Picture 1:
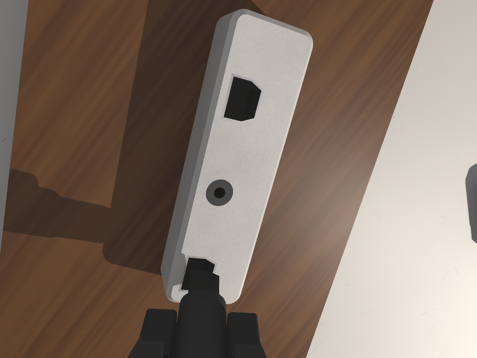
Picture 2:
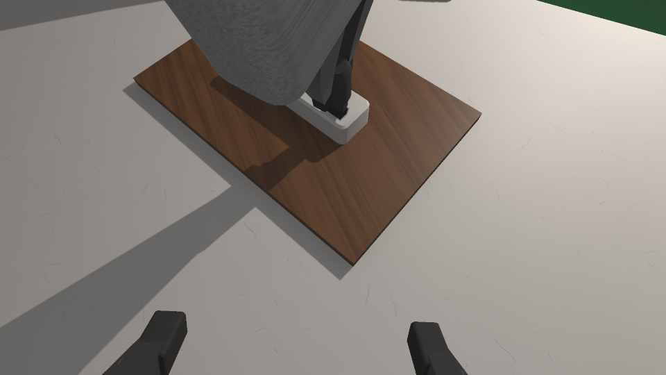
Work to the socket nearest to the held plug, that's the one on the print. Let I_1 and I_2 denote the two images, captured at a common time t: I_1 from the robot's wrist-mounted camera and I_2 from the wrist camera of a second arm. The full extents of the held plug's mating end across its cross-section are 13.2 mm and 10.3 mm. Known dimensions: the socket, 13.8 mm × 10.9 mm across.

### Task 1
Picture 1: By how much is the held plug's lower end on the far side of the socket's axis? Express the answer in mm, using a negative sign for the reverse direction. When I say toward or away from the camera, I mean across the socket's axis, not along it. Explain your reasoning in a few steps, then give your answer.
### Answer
Picture 1: leading end at (204, 284), socket at (198, 274)
Picture 2: leading end at (338, 102), socket at (337, 109)
Let g be the gap along the axis, d the offset away from picture 1's camera, and s the offset to the right in picture 1
s ≈ 0.6 mm
In picture 1 it looks 4.3 mm out along the axis: 0.56 g + 0.83 d = 4.3
In picture 2 it looks 4.9 mm out along the axis: 0.63 g - 0.13 d + 0.76 s = 4.9
Solving: g = 7.1 mm, d = 0.4 mm
=> +0.4
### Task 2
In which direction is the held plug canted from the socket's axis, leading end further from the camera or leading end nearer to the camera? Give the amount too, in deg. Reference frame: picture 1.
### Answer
1° nearer
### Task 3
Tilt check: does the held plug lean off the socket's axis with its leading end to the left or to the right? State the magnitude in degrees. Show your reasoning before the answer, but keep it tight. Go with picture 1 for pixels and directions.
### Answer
Leading end at (204, 284)
30 mm back along its center line: (199, 353)
If it were straight, that would be at (227, 342)
The difference has a component of 30.1 px to the left
At about 3.52 px/mm, that's 30.1 / 3.52 = 8.6 mm
Its back end leans asin(8.6 / 30) = 17° that way, so its leading end points to the right
=> 17° right
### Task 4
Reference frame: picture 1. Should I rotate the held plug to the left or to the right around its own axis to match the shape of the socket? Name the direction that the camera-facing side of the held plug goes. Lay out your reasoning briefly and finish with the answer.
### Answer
Across its leading end, its midline runs from (190, 284) to (218, 285)
Matched to the socket, that would run from (190, 282) to (218, 287)
So it's rolled about 11° to the left
=> Right
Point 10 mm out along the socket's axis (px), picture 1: (204, 289)
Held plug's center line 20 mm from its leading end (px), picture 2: (337, 88)
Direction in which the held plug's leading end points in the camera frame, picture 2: [0.03, 0.17, 0.98]
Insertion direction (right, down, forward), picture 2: [0.00, 0.44, 0.90]
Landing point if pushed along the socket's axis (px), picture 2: (338, 109)
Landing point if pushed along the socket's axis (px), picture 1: (200, 274)
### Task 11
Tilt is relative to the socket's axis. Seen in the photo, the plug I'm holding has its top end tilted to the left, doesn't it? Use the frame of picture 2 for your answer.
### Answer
Yes
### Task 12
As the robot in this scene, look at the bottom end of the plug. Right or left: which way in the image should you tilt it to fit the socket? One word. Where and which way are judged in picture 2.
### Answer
left
